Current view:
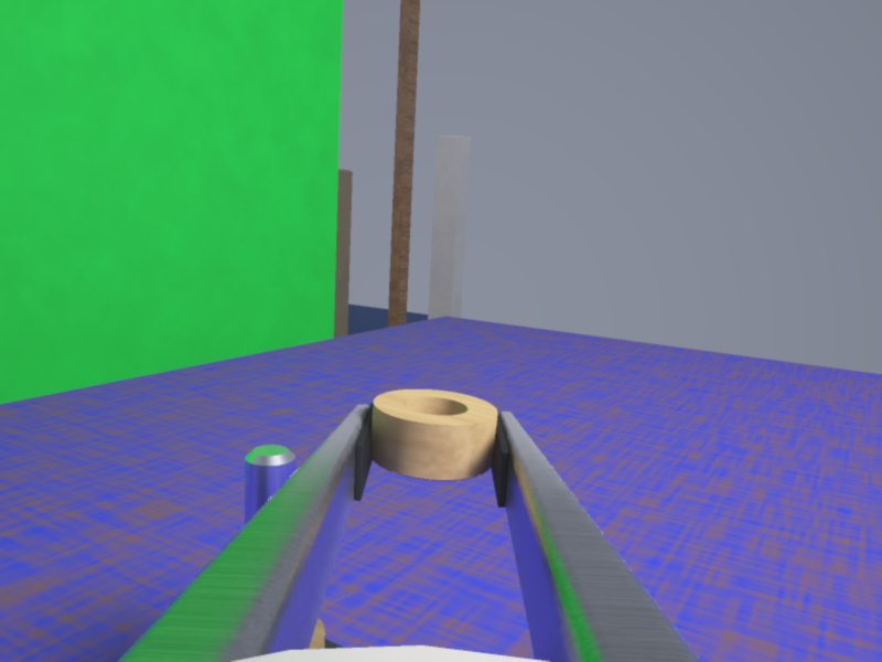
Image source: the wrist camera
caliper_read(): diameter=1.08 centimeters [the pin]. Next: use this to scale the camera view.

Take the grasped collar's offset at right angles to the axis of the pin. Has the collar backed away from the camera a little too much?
No

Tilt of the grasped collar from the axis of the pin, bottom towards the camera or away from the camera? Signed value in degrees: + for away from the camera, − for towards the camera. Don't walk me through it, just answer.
1

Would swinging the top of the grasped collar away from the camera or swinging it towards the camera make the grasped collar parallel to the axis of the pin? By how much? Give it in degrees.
Away, 1°

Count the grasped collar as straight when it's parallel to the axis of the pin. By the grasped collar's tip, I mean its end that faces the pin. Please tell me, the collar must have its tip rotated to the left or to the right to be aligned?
To the right.

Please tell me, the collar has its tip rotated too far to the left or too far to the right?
Too far to the left.

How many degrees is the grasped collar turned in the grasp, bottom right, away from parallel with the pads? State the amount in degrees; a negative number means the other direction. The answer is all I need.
-2
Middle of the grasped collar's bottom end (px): (430, 457)
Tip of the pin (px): (270, 450)
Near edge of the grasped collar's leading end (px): (437, 481)
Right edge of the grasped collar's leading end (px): (491, 460)
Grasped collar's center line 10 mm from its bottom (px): (435, 411)
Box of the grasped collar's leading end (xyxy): [369, 437, 491, 481]
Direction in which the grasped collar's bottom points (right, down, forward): [-0.09, 0.98, 0.17]
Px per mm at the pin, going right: 4.7
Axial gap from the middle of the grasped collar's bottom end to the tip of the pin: 2.5 mm
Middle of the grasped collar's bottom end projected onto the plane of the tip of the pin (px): (430, 469)
